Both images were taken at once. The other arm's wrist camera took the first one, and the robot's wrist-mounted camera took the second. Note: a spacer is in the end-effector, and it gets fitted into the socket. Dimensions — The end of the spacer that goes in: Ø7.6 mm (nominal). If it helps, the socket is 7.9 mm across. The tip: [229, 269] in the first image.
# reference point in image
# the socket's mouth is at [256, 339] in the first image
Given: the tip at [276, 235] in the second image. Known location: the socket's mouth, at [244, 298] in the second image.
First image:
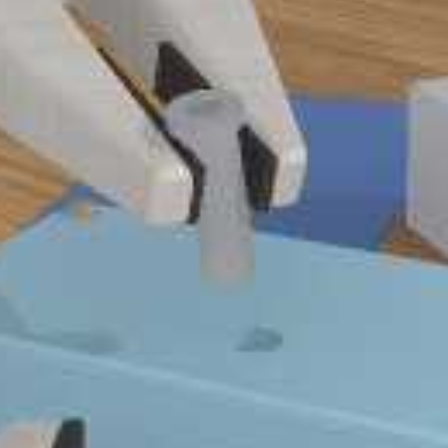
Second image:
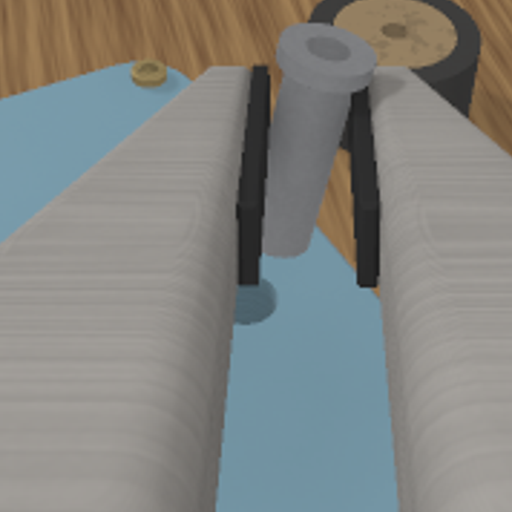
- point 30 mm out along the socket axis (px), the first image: [248, 135]
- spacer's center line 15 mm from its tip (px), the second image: [307, 125]
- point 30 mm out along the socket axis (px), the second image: [255, 96]
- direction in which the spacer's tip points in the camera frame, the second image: [-0.23, 0.85, 0.48]
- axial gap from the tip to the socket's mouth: 11.3 mm
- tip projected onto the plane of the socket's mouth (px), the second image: [271, 306]
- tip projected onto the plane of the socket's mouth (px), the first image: [232, 342]
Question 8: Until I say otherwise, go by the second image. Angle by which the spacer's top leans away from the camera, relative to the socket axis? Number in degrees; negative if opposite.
+6
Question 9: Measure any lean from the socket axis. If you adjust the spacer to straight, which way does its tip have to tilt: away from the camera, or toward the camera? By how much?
Away from the camera, 6 degrees
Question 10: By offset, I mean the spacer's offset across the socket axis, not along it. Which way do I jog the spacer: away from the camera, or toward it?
away
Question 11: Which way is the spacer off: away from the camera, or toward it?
toward
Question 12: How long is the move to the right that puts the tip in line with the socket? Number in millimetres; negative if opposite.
-3.2
